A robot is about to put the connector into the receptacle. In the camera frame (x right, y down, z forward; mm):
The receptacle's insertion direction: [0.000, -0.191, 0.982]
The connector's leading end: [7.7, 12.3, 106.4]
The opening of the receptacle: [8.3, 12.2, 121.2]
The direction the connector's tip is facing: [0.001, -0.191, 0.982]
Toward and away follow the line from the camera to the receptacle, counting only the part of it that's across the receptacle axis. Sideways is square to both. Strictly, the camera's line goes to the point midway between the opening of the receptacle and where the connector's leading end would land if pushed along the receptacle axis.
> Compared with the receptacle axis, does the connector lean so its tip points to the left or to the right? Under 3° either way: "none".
none
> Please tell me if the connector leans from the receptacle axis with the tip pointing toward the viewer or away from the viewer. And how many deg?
0°
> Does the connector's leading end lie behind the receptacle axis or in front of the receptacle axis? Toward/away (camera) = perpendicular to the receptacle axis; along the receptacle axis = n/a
in front
